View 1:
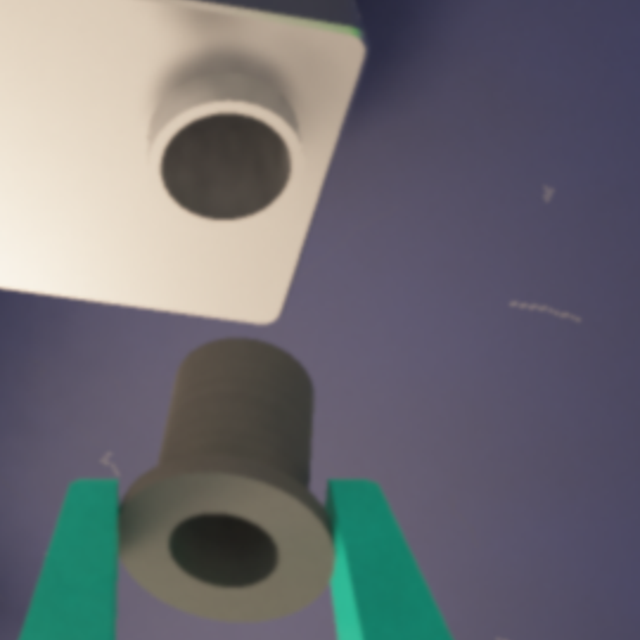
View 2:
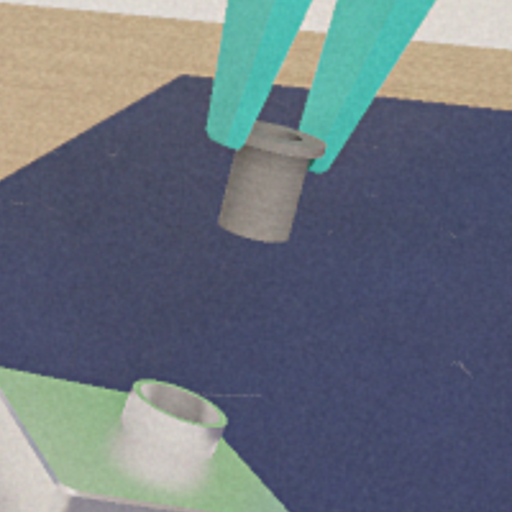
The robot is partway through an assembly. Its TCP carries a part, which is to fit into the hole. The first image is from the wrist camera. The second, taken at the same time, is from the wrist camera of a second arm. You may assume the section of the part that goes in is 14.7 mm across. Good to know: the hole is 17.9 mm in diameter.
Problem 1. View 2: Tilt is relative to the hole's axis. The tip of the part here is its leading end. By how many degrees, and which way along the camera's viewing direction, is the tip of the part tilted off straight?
5° away from the camera
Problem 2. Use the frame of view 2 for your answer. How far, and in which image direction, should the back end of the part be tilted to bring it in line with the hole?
8° to the right
